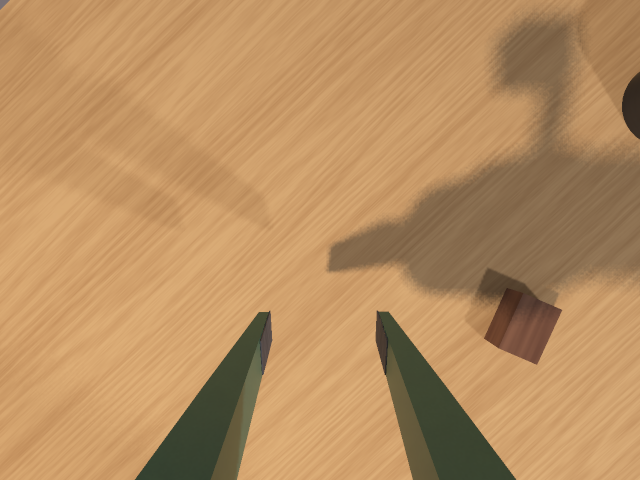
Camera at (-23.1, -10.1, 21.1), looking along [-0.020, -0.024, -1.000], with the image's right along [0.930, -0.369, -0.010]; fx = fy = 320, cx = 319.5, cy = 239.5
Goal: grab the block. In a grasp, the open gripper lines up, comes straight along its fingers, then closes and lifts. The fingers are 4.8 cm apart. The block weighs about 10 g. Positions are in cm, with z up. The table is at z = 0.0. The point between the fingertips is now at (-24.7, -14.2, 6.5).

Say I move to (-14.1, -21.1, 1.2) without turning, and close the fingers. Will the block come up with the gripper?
Yes.

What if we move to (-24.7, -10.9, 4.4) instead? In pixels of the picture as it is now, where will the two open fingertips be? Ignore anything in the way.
(254, 256) and (346, 256)

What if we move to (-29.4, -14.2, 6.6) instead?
(177, 362) and (281, 362)

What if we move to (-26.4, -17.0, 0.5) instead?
(278, 348) and (352, 347)

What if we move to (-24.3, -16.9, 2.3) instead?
(306, 344) and (387, 344)
